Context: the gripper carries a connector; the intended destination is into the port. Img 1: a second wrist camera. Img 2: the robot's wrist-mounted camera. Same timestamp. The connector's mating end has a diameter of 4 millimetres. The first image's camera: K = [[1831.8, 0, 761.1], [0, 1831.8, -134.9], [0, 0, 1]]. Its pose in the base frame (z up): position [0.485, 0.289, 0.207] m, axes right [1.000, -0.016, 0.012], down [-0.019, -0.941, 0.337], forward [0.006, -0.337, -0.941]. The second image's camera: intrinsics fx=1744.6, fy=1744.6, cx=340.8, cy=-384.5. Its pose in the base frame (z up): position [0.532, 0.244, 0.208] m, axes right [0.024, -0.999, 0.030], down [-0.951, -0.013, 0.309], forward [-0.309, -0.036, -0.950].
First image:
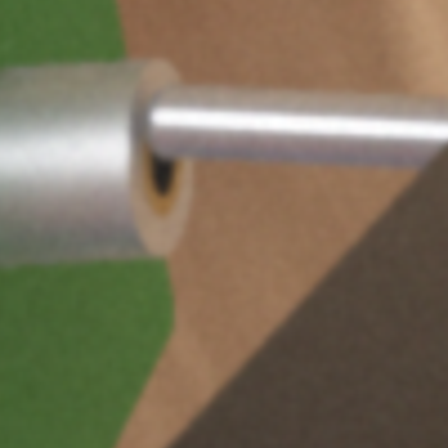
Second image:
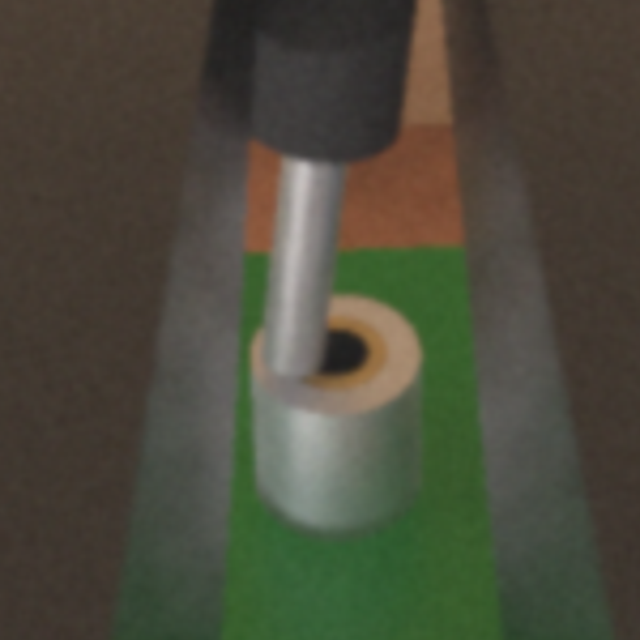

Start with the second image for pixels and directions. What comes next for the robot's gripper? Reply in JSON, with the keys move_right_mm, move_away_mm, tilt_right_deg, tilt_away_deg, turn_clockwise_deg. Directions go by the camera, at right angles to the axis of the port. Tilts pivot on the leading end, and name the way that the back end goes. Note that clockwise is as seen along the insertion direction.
{"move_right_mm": 2.8, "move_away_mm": 1.0, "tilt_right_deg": -7, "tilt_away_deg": 0, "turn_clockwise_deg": 0}
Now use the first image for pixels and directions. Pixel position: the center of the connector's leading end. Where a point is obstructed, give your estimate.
(152, 119)
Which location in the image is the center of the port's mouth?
(162, 157)
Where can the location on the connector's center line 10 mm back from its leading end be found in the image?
(340, 129)
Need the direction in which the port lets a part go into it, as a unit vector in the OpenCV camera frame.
[-1.00, 0.06, 0.01]
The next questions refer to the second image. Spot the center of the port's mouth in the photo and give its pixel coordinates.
(335, 352)
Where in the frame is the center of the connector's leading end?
(291, 362)
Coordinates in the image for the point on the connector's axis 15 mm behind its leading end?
(315, 158)
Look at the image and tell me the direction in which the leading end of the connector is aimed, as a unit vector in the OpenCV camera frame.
[-0.11, 0.95, 0.30]
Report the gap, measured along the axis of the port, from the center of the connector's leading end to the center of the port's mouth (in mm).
0.3
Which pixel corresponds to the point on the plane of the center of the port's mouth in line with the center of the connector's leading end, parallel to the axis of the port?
(291, 365)
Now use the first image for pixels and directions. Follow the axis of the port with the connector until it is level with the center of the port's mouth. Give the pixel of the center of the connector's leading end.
(147, 120)
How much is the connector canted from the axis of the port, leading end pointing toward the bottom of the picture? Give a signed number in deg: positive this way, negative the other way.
-6.2
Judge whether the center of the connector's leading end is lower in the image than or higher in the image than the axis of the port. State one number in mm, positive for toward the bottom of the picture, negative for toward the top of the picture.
-2.0
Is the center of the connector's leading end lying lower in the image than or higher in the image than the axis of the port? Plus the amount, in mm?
2.0 mm higher
